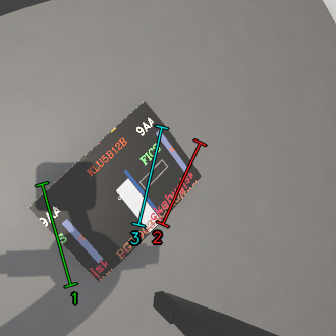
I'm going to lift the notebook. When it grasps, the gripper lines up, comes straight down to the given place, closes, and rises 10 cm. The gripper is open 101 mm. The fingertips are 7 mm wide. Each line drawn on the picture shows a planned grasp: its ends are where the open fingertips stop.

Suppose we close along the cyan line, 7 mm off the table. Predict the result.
A finger hits the notebook on the way in.
